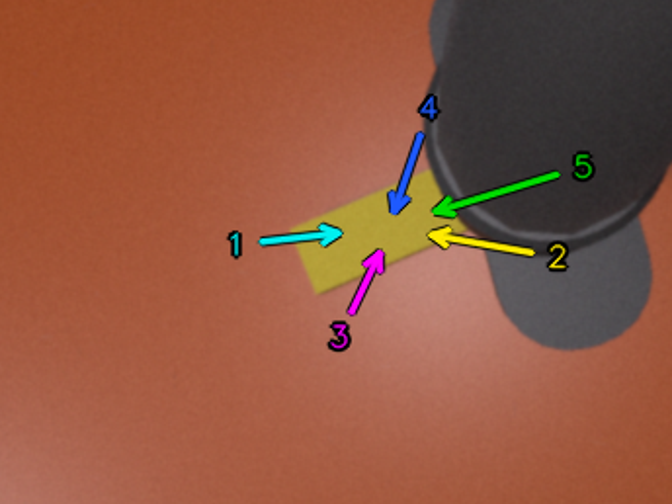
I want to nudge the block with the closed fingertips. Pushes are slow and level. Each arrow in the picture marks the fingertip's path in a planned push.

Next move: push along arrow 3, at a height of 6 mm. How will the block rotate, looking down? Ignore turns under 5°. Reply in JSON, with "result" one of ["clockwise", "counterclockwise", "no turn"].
{"result": "clockwise"}
